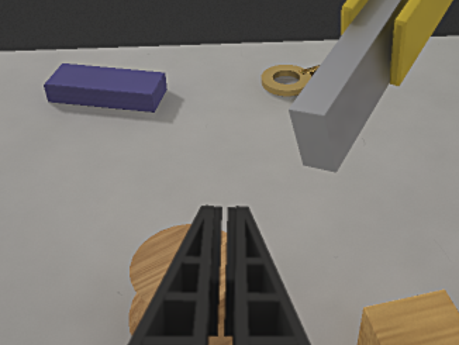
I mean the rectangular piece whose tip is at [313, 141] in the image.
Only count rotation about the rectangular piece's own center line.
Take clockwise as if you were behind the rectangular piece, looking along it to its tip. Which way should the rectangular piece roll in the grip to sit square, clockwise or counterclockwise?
Counterclockwise

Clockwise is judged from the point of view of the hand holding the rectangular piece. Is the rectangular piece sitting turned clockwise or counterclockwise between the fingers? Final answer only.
Clockwise
